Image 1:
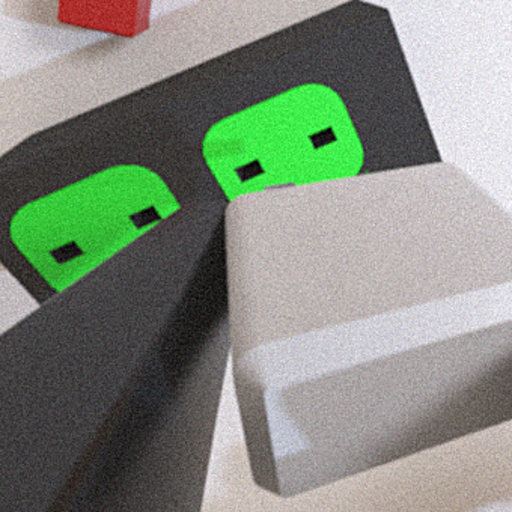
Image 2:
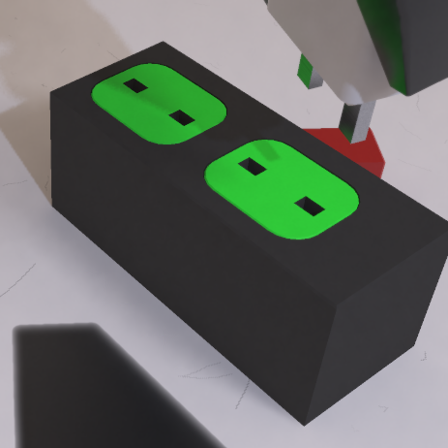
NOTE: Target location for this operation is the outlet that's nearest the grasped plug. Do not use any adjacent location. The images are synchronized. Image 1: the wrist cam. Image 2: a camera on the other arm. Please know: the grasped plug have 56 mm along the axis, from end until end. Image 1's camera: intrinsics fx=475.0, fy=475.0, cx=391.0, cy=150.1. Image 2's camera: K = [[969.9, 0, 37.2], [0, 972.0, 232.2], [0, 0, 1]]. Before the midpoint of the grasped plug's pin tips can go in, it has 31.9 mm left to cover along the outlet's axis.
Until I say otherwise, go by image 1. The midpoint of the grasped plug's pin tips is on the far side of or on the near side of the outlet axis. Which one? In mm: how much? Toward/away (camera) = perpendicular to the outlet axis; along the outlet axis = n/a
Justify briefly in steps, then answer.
Image 1: tip at [331, 183], outlet at [286, 154]
Image 2: tip at [329, 107], outlet at [280, 185]
Let g be the gap along the axis, d the offset away from image 1's camera, and s the offset to the right in image 1
s ≈ 8.9 mm
In image 1 it looks 7.5 mm out along the axis: 0.36 g + 0.93 d - 0.09 s = 7.5
In image 2 it looks 21.8 mm out along the axis: 0.77 g - 0.42 d - 0.48 s = 21.8
Solving: g = 32.0 mm, d = -3.5 mm
So: 3.5 mm to the near side

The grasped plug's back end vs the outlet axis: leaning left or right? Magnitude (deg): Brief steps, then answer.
Tip at [331, 183]
50 mm back along its center line: [415, 356]
If it were straight, that would be at [385, 349]
The difference has a component of 28.8 px right
At about 8.03 px/mm, that's 28.8 / 8.03 = 3.6 mm
Its back end leans asin(3.6 / 50) = 4° that way, so its tip points left
So: 4 degrees right

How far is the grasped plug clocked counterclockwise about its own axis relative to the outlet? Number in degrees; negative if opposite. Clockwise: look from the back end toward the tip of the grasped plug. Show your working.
Across its tip, its midline runs from [264, 193] to [392, 173]
Matched to the outlet, that would run from [271, 212] to [389, 154]
So it's rolled about 19° clockwise
So: -19

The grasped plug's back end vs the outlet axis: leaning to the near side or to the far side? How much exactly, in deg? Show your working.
If it were straight, the grasped plug would be seen about 25° from end-on
It's seen about 29° from end-on
Its back end leans 29 - 25 = 4° to the far side, so its tip points to the near side
So: 4 degrees to the far side
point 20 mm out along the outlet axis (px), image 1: [290, 183]
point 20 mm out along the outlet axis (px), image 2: [291, 129]
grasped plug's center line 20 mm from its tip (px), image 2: [344, 44]
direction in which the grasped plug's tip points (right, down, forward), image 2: [0.04, 0.67, 0.75]
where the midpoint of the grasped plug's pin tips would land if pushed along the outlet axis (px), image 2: [308, 201]
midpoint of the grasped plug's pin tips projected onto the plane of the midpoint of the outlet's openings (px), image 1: [315, 136]

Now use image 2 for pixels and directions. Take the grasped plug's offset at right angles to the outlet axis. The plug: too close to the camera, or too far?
Too close

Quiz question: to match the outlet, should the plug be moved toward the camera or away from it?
Away from it
